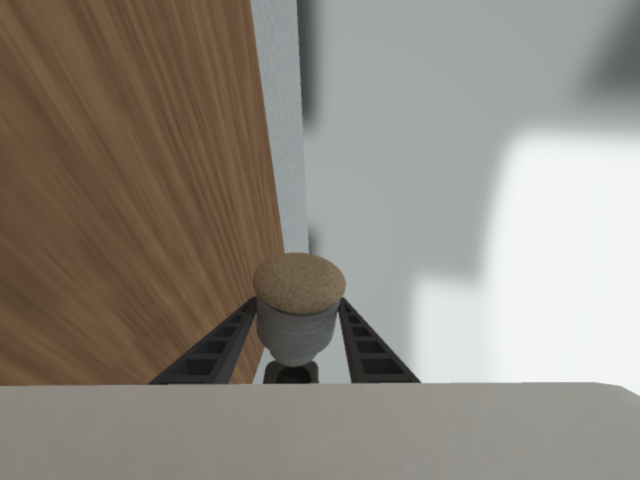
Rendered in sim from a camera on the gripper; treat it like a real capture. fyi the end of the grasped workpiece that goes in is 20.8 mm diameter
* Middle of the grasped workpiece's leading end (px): (292, 355)
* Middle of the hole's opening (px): (293, 380)
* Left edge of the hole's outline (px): (275, 382)
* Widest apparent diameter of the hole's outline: 36 px
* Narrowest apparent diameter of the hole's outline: 33 px
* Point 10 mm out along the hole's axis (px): (293, 370)
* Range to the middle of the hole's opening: 18.0 cm
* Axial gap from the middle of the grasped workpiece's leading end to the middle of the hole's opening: 21.1 mm
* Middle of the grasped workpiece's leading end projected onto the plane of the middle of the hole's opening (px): (293, 377)
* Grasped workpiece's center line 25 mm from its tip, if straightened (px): (291, 325)
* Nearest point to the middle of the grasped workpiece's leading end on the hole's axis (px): (293, 358)

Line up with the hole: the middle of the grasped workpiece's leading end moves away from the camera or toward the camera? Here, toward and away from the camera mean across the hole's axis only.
Toward

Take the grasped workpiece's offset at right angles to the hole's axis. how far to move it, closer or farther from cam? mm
closer, 2.2 mm

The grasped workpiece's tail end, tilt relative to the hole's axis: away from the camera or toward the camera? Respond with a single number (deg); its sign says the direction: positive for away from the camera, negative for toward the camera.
1

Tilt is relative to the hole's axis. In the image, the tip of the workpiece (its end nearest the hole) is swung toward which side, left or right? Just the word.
left

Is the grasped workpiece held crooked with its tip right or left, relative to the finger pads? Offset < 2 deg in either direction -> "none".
Left
